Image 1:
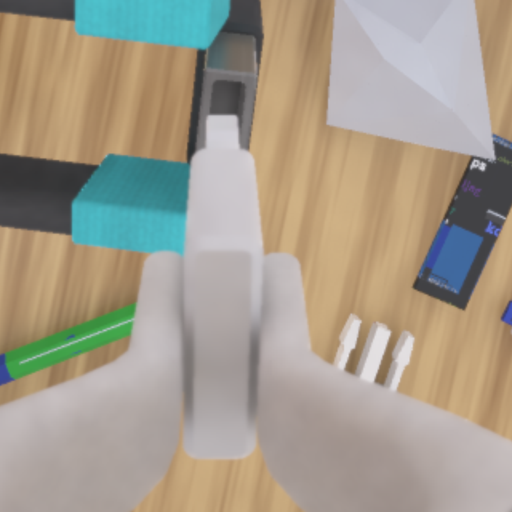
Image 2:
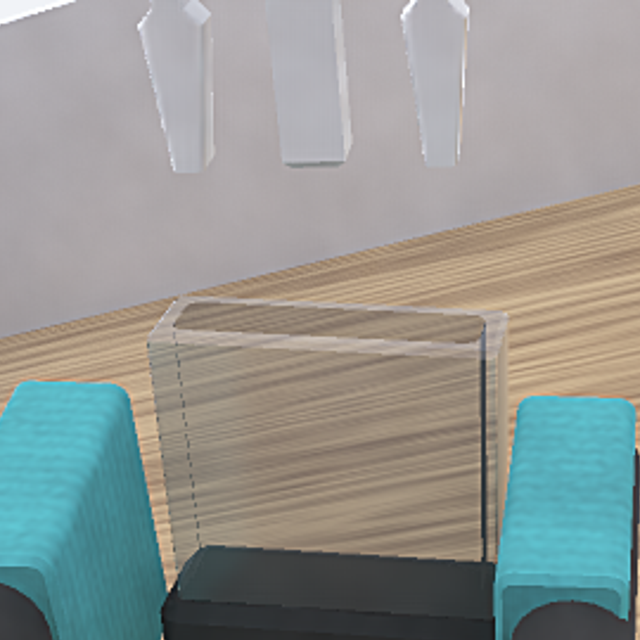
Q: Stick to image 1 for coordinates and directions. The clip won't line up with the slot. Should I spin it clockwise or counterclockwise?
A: Spin it 5° clockwise.
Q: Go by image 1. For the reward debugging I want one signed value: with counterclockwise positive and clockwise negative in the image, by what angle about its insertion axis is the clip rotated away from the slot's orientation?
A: 5°
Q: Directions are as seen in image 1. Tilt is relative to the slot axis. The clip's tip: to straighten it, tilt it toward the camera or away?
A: Toward, by 2°.
